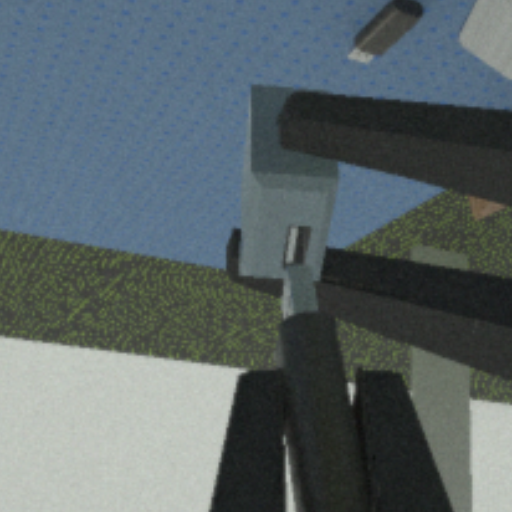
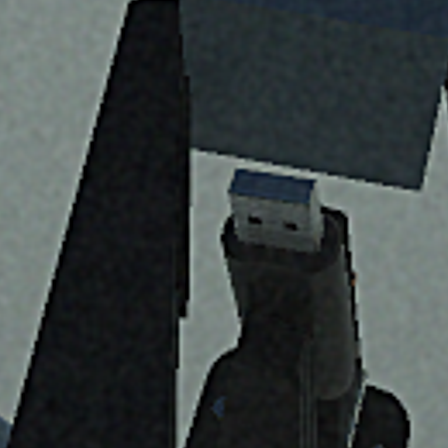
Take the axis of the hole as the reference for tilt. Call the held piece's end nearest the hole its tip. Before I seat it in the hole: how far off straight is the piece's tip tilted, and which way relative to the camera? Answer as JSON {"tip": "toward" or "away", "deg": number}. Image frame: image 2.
{"tip": "away", "deg": 7}
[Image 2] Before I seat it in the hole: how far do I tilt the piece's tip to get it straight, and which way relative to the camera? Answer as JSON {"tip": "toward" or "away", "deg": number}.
{"tip": "toward", "deg": 7}
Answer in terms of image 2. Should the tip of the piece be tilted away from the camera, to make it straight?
No
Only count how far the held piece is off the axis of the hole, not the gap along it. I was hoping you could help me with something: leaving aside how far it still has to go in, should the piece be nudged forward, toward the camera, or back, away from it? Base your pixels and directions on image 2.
forward
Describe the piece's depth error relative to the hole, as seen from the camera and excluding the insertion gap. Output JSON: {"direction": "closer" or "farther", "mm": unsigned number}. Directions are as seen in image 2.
{"direction": "farther", "mm": 3}
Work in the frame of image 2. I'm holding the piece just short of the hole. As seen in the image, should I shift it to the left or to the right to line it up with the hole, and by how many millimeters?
To the right, 8 mm
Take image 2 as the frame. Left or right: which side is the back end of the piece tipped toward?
Right
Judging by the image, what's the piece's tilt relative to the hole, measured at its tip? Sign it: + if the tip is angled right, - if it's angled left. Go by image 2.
-7°
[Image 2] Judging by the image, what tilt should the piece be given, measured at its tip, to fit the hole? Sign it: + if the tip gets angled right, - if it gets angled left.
7°
